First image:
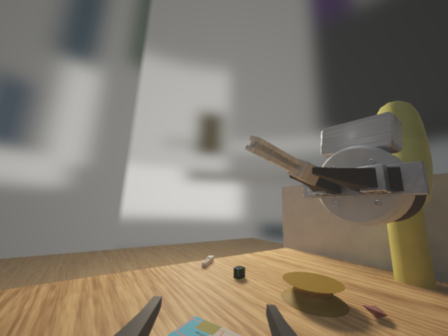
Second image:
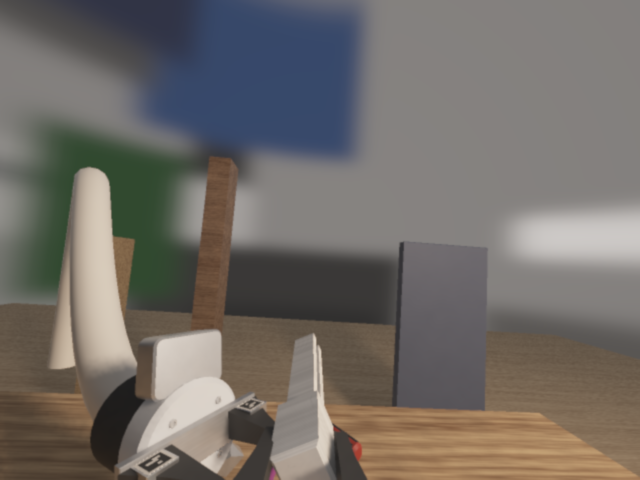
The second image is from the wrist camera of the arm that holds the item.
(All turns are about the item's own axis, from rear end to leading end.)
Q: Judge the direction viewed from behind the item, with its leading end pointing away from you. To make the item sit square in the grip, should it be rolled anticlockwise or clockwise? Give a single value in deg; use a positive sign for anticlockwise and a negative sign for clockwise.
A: -26
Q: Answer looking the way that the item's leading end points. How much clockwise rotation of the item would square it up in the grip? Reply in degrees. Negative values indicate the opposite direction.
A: 26
